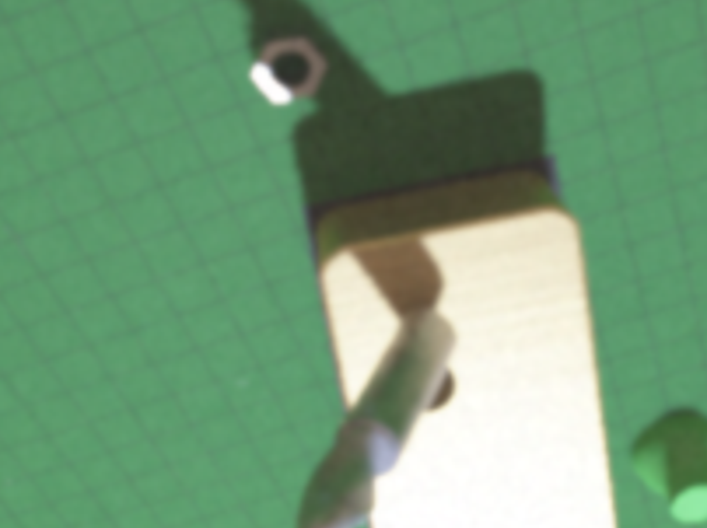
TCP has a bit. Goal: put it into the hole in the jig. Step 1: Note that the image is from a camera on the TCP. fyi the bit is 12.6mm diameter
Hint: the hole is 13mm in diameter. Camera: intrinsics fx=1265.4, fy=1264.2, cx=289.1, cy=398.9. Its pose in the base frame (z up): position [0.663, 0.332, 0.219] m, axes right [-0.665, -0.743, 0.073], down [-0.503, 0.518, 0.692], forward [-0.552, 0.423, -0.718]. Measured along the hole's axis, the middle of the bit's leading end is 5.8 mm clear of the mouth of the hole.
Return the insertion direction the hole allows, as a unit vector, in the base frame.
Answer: [-0.31, 0.18, -0.93]

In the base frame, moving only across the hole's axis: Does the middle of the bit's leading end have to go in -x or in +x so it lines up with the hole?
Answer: -x

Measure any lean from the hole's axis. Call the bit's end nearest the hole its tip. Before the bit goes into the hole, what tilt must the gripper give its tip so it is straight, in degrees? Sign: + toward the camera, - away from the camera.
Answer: -3°

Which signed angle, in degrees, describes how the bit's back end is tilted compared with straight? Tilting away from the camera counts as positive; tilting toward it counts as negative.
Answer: +3°

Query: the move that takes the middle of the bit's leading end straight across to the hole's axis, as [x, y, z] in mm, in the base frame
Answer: [-10.0, 8.5, 5.0]

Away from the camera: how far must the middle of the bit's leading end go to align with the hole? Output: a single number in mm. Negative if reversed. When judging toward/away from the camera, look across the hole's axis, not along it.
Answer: 14

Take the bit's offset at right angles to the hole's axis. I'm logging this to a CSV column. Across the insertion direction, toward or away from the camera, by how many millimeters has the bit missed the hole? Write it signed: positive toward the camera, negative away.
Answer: 14

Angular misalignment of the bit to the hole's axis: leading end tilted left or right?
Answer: Right

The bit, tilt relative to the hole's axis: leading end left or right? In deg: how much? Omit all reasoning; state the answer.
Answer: 21° right
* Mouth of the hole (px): (426, 386)
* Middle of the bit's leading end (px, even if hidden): (429, 333)
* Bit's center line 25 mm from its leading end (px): (395, 395)
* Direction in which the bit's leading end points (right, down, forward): [0.34, -0.51, 0.79]
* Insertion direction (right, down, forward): [0.00, -0.40, 0.92]
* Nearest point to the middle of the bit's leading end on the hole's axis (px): (429, 397)
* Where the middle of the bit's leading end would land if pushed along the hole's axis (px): (426, 323)
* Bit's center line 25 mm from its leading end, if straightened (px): (442, 381)
